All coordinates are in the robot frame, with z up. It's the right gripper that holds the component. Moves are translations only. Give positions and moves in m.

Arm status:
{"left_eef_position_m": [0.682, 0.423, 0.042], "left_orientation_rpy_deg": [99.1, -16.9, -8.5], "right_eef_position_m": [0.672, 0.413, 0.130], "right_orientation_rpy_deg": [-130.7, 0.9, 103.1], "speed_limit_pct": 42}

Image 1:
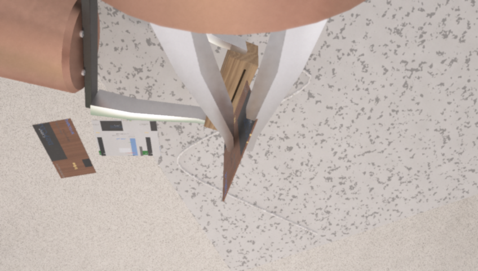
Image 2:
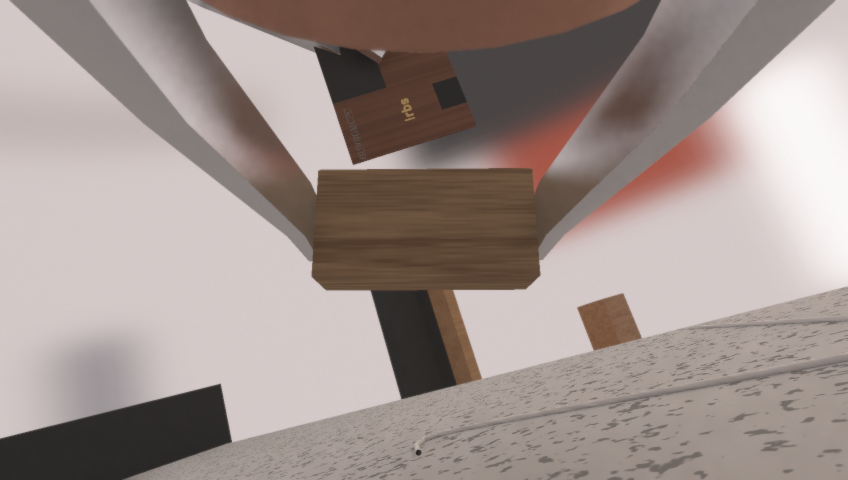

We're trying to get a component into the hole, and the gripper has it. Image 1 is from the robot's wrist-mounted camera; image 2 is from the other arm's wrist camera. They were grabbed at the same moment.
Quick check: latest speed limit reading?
42%

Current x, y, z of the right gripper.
[0.672, 0.413, 0.130]
